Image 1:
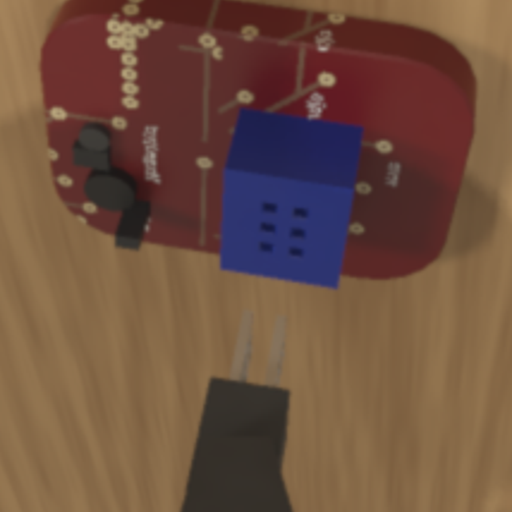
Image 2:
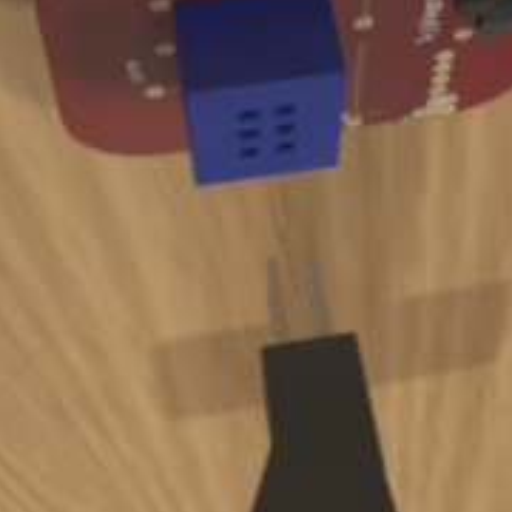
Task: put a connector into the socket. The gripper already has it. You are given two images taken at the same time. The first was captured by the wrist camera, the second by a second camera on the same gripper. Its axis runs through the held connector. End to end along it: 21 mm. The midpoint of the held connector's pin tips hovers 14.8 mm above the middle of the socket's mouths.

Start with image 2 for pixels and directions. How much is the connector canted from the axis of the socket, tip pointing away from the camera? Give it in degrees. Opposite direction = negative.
6.0
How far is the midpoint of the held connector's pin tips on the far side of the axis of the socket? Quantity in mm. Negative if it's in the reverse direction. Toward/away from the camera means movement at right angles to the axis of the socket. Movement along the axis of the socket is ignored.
0.6
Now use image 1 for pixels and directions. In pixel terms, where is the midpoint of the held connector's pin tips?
(264, 332)
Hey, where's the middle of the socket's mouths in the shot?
(283, 231)
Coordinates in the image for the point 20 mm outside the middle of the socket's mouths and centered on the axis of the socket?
(253, 376)
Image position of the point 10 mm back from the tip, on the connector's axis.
(248, 417)
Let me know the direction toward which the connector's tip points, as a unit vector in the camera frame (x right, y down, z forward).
[0.18, -0.78, 0.60]
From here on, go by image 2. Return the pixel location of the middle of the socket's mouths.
(267, 132)
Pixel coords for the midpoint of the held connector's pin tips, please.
(291, 278)
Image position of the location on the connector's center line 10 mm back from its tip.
(310, 380)
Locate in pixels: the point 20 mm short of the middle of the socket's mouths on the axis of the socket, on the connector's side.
(304, 329)
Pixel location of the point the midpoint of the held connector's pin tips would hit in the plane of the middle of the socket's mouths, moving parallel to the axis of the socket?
(264, 136)
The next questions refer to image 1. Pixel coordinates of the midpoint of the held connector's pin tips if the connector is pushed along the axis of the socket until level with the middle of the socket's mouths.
(285, 228)
